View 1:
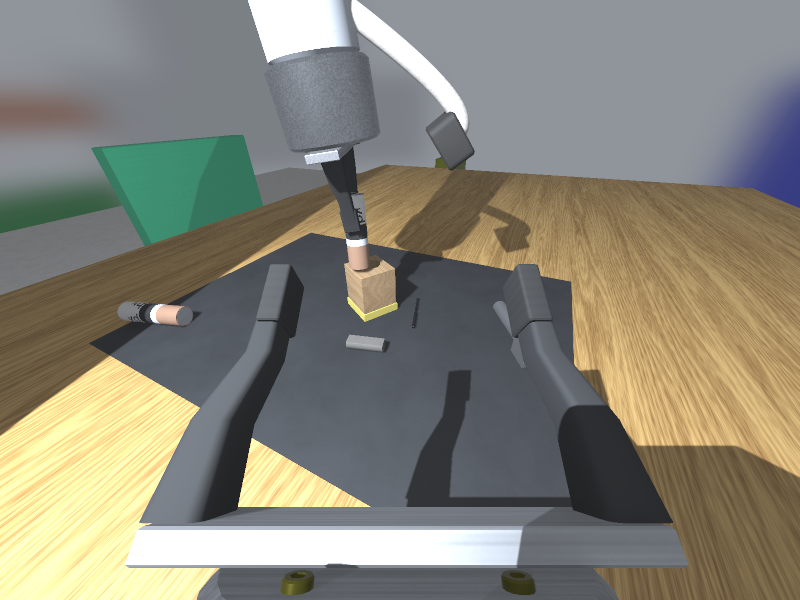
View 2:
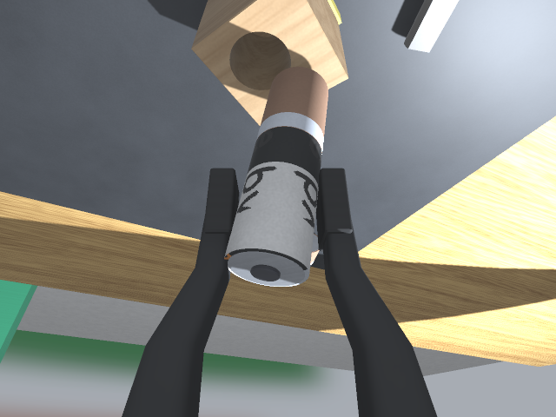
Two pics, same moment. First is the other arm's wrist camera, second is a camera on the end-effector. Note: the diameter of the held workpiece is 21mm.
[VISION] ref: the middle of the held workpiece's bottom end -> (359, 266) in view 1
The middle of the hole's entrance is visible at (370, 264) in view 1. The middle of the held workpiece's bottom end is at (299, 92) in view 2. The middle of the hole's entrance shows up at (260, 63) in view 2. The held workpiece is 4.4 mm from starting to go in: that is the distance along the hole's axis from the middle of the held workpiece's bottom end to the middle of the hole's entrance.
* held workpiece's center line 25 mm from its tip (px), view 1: (357, 242)
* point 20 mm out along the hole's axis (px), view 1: (368, 246)
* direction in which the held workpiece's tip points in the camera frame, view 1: [0.04, 0.89, 0.45]
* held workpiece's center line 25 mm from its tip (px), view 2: (290, 141)
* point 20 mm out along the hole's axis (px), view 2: (256, 97)
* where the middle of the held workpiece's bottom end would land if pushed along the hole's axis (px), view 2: (299, 85)
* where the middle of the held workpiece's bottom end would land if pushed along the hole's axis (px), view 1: (360, 270)
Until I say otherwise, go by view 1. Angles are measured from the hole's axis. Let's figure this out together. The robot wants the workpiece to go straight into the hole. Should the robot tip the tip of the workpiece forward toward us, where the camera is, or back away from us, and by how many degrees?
Back away from us, 7.7 degrees.
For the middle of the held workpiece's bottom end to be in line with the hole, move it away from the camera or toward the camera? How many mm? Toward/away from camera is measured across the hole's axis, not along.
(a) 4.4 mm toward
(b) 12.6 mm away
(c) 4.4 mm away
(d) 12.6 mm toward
b
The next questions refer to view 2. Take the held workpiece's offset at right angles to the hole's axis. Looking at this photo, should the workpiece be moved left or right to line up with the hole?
It should be moved left.
